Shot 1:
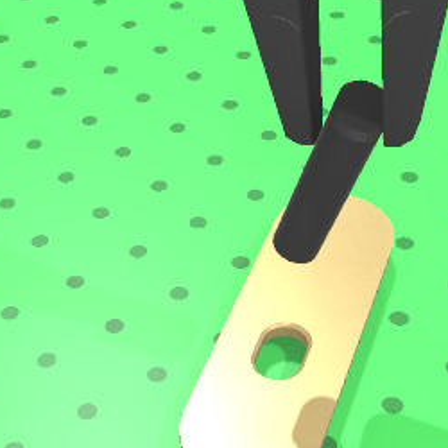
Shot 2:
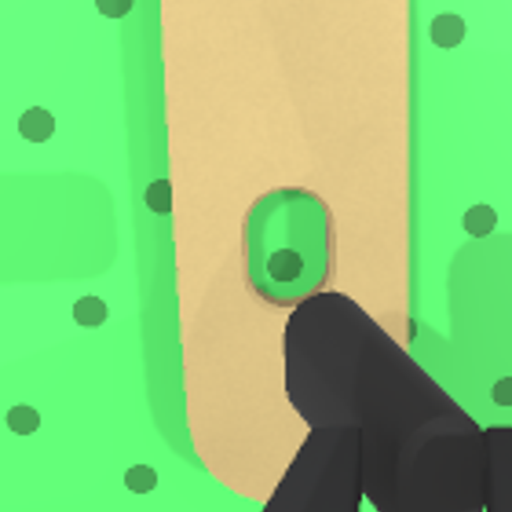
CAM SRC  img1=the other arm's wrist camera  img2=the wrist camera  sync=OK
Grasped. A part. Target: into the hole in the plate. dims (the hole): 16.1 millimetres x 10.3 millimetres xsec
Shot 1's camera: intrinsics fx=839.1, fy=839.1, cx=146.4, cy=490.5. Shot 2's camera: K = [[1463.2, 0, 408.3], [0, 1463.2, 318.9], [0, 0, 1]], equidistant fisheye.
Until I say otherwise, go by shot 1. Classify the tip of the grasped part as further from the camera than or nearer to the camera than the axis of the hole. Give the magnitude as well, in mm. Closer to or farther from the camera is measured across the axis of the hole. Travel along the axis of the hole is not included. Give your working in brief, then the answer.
Shot 1: tip at [298, 238], hole at [281, 350]
Shot 2: tip at [320, 351], hole at [289, 251]
Let g be the gap along the axis, d the offset away from shot 1's camera, and s the offset to the right in shot 1
s ≈ 0.6 mm
In shot 1 it looks 21.4 mm out along the axis: 0.68 g + 0.74 d = 21.4
In shot 2 it looks 11.2 mm out along the axis: 0.39 g - 0.92 d - 0.01 s = 11.2
Solving: g = 30.6 mm, d = 0.8 mm
Answer: Further, 0.8 mm
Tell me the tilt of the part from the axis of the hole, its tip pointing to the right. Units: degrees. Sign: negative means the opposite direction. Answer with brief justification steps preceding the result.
Tip at [298, 238]
30 mm back along its center line: [361, 108]
If it were straight, that would be at [316, 92]
The difference has a component of 47.3 px to the right
At about 6.27 px/mm, that's 47.3 / 6.27 = 7.5 mm
Its rear end leans asin(7.5 / 30) = 14° that way, so its tip points to the left
Answer: -14
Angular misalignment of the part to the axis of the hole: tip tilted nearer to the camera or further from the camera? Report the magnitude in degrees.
Further, 4°
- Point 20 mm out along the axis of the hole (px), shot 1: [289, 283]
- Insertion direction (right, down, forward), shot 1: [0.05, 0.54, 0.84]
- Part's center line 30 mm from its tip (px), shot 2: [443, 488]
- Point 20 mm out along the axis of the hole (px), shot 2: [306, 317]
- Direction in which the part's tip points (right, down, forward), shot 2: [-0.42, -0.40, 0.81]
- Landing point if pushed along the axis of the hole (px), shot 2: [292, 245]
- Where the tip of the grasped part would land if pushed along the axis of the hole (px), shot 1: [284, 348]
